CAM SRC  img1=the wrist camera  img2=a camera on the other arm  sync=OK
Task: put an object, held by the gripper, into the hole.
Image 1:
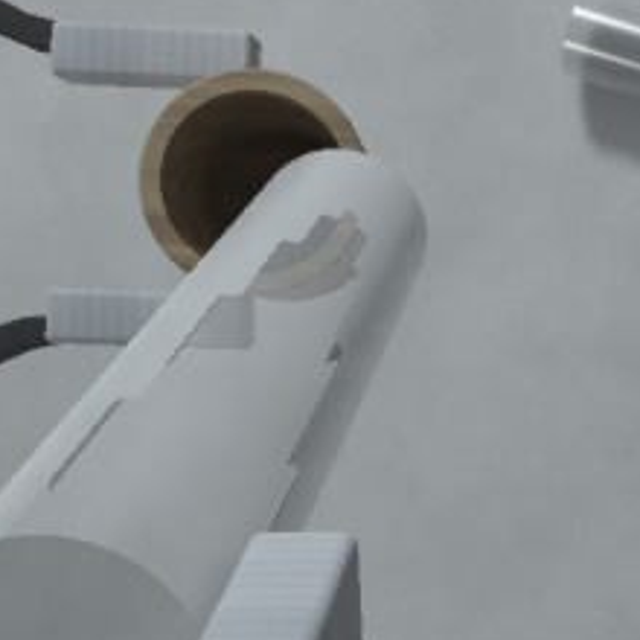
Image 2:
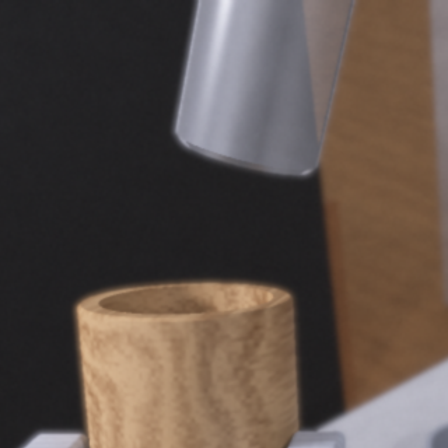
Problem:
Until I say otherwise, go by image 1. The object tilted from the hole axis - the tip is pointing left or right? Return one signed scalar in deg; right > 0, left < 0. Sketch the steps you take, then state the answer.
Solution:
Tip at (342, 233)
50 mm back along its center line: (264, 355)
If it were straight, that would be at (315, 208)
The difference has a component of 54.7 px left
At about 11.48 px/mm, that's 54.7 / 11.48 = 4.8 mm
Its back end leans asin(4.8 / 50) = 6° that way, so its tip points right
=> +6
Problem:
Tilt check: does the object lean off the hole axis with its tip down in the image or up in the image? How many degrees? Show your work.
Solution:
Tip at (342, 233)
50 mm back along its center line: (264, 355)
If it were straight, that would be at (315, 208)
The difference has a component of 146.7 px down in the image
At about 11.3 px/mm, that's 146.7 / 11.3 = 13.0 mm
Its back end leans asin(13.0 / 50) = 15° that way, so its tip points up in the image
=> 15° up
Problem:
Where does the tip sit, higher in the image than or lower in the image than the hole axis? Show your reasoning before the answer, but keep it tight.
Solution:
Tip at (342, 233), hole at (254, 182)
Gap along the axis ≈ 17.7 mm
Pushed straight in, it lands at (349, 239)
Its miss has a component of 56.8 px down in the image
Scale that way ≈ 8.51 px/mm
Offset = 56.8 / 8.51 = 6.7 mm
=> Lower
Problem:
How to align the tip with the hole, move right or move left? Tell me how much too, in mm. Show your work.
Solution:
Tip at (342, 233), hole at (254, 182)
Gap along the axis ≈ 17.7 mm
Pushed straight in, it lands at (349, 239)
Its miss has a component of 94.7 px right
Scale that way ≈ 8.62 px/mm
Offset = 94.7 / 8.62 = 11.0 mm
=> 11.0 mm left
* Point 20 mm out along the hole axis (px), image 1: (238, 169)
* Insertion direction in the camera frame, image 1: [-0.14, -0.06, 0.99]
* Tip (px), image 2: (246, 155)
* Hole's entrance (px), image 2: (187, 298)
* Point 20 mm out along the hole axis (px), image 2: (177, 140)
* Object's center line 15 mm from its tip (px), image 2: (269, 44)
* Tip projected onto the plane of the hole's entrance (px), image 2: (253, 285)
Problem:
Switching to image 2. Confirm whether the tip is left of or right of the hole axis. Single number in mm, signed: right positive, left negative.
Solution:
+8.6
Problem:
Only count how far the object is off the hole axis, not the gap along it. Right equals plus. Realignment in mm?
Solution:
-8.6 mm
